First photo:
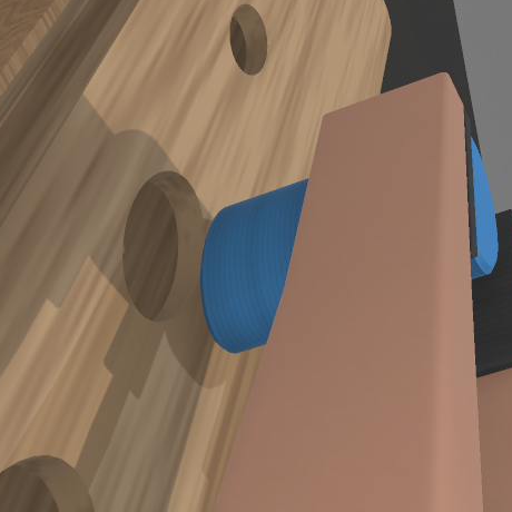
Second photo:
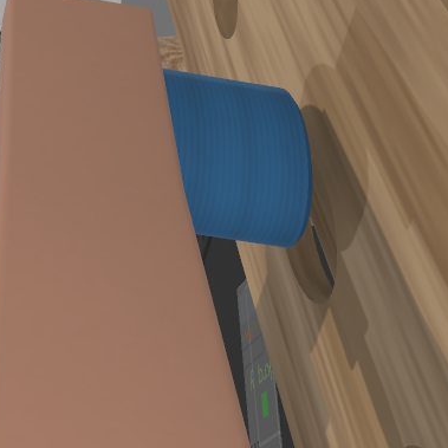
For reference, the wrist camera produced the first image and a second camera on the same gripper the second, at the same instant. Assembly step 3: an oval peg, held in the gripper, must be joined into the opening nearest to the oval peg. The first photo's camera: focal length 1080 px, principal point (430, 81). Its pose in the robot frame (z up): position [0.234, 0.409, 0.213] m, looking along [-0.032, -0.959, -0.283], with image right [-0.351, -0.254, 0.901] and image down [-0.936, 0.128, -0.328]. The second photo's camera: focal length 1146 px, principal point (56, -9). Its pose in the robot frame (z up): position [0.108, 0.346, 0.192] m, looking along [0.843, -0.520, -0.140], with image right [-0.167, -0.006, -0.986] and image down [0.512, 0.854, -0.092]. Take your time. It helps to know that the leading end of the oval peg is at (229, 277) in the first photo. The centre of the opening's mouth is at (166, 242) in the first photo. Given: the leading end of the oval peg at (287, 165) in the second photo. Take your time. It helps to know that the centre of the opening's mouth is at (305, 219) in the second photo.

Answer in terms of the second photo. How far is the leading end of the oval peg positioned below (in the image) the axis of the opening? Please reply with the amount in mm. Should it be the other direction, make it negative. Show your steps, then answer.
Leading end at (287, 165), opening at (305, 219)
Gap along the axis ≈ 4.0 mm
Pushed straight in, it lands at (323, 167)
Its miss has a component of 52.6 px up in the image
Scale that way ≈ 9.29 px/mm
Offset = 52.6 / 9.29 = 5.7 mm
Final answer: -5.7
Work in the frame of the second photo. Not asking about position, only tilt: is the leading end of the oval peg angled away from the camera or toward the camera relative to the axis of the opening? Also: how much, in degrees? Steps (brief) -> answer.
If it were straight, the oval peg would be seen about 70° from end-on
It's seen about 72° from end-on
Its tail end leans 72 - 70 = 2° away from the camera, so its leading end points toward the camera
Final answer: Toward, 2°
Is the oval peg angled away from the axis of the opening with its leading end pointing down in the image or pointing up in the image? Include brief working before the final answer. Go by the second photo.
Leading end at (287, 165)
10 mm back along its center line: (197, 150)
If it were straight, that would be at (197, 158)
The difference has a component of 7.8 px up in the image
At about 9.52 px/mm, that's 7.8 / 9.52 = 0.8 mm
Its tail end leans asin(0.8 / 10) = 5° that way, so its leading end points down in the image
Final answer: Down
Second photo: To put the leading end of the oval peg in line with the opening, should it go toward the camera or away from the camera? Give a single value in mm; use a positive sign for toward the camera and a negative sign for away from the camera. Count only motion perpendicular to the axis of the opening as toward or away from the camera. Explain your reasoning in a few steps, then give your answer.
The second photo: leading end at (287, 165), opening at (305, 219)
The first photo: leading end at (229, 277), opening at (166, 242)
Let g be the gap along the axis, d the offset away from the second photo's camera, and s the offset downward in the second photo
s ≈ -5.7 mm
In the second photo it looks 2.0 mm out along the axis: 0.93 g + 0.36 d + 0.01 s = 2.0
In the first photo it looks 6.2 mm across the axis (down is positive): -0.96 d - 0.29 s = 6.2
Solving: g = 4.0 mm, d = -4.7 mm
Final answer: -4.7
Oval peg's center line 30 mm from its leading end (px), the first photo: (470, 197)
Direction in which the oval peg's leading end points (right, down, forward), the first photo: [-0.92, 0.33, 0.20]
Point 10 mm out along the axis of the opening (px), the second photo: (217, 213)
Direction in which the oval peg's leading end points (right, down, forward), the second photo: [0.98, 0.17, 0.10]
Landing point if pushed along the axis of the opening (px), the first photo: (200, 287)
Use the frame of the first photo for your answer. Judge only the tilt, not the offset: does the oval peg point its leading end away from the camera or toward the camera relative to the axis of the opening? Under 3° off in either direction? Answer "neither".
Toward
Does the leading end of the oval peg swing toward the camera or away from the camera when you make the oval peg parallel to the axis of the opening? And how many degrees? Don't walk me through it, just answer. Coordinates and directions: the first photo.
Away, 5°
